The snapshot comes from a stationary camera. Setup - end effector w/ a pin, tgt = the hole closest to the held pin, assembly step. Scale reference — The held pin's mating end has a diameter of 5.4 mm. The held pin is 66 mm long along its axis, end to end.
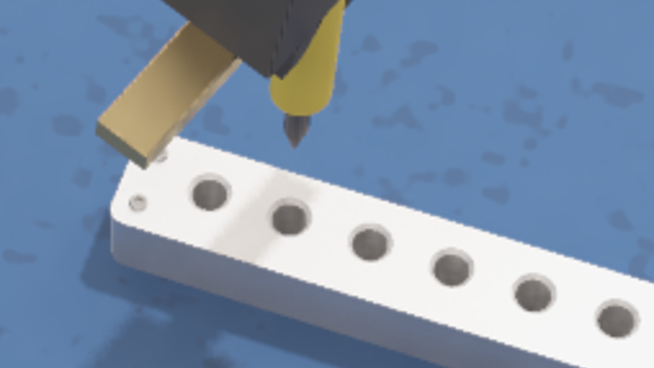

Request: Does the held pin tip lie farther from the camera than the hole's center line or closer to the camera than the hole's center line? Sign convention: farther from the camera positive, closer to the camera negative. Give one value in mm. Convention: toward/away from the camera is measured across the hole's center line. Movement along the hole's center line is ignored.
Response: +0.6
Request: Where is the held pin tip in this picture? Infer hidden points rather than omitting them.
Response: x=293, y=147
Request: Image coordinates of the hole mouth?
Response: x=289, y=217
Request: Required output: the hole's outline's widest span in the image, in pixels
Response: 36 px
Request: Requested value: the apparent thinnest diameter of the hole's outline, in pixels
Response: 31 px
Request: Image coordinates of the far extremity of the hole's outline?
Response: x=291, y=201
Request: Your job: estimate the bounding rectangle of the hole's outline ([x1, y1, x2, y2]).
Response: [271, 201, 307, 233]
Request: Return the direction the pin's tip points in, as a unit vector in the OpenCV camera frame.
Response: [0.03, 0.35, 0.94]
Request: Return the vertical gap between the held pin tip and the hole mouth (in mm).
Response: 27.7 mm
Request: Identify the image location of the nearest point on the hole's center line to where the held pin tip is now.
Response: x=297, y=150
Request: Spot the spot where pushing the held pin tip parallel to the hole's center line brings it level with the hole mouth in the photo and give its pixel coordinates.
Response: x=285, y=214
